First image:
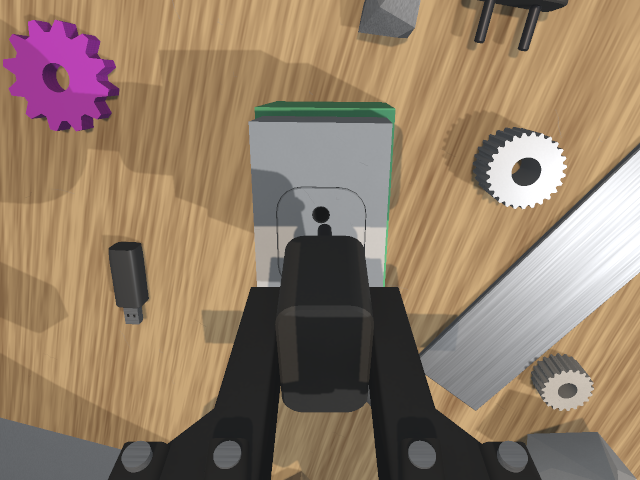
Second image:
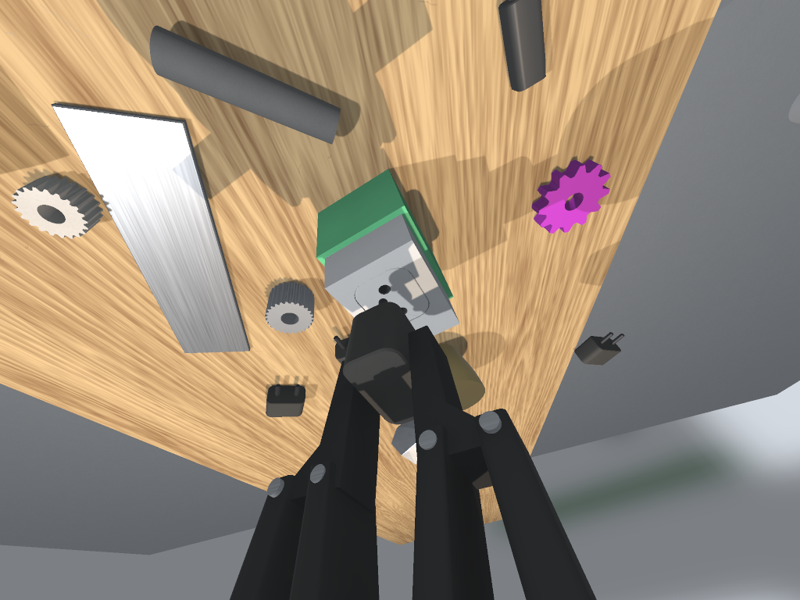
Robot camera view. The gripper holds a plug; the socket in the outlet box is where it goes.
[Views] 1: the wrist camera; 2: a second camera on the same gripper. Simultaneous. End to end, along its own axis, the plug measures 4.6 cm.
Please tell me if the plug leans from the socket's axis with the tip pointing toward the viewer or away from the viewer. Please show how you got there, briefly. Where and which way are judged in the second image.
Tip at (393, 316)
30 mm back along its center line: (392, 359)
If it were straight, that would be at (405, 367)
The difference has a component of 8.7 px toward the viewer
At about 1.38 px/mm, that's 8.7 / 1.38 = 6.3 mm
Its rear end leans asin(6.3 / 30) = 12° that way, so its tip points away from the viewer
Answer: away

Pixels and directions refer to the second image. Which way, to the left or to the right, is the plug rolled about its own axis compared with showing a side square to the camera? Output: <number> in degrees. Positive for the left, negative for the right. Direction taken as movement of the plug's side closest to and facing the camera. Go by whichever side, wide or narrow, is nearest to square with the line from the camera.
+29
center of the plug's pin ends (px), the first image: (324, 253)
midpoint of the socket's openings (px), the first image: (320, 240)
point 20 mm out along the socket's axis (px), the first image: (316, 263)
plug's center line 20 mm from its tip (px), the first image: (324, 293)
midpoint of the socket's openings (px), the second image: (393, 301)
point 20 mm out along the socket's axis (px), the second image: (400, 330)
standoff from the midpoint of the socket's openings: 9.9 mm
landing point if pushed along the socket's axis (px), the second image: (389, 302)
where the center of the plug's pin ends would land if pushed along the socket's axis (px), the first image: (326, 242)

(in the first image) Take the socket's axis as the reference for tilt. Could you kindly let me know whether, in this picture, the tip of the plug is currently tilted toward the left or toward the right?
The tip is tilted toward the left.

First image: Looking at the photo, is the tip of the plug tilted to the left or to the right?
To the left.
